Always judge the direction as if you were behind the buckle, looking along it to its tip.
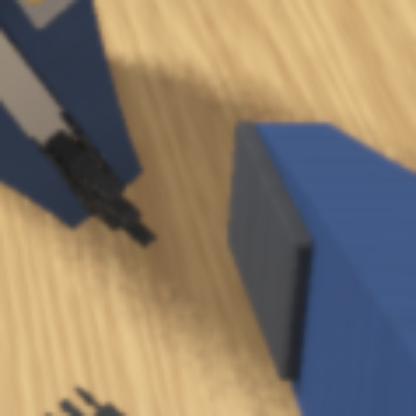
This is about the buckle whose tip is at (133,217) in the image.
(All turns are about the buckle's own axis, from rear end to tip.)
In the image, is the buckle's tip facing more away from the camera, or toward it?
toward
